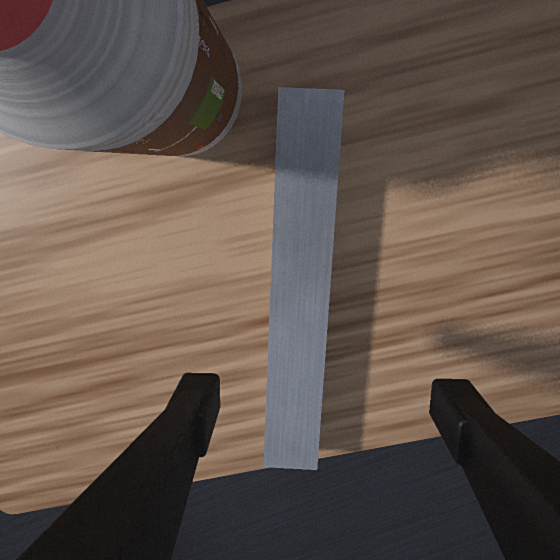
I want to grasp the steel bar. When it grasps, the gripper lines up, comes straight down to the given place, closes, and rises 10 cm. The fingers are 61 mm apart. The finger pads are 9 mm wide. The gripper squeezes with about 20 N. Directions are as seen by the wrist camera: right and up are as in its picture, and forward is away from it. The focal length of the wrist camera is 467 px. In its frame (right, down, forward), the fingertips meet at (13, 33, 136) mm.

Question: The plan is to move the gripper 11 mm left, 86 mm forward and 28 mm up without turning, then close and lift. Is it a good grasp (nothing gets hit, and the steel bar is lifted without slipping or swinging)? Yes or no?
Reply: Yes

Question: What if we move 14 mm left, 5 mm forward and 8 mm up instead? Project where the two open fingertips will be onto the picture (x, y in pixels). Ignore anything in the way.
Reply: (174, 360) and (376, 365)

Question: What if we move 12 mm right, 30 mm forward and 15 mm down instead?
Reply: (265, 414) and (437, 419)

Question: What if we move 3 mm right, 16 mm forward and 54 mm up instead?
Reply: (234, 215) and (422, 218)

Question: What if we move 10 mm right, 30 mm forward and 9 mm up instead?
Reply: (258, 345) and (430, 349)

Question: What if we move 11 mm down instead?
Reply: (220, 430) and (430, 436)

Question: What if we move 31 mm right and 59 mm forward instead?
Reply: (312, 358) and (459, 361)

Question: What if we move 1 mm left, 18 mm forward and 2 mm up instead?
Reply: (225, 371) and (410, 376)
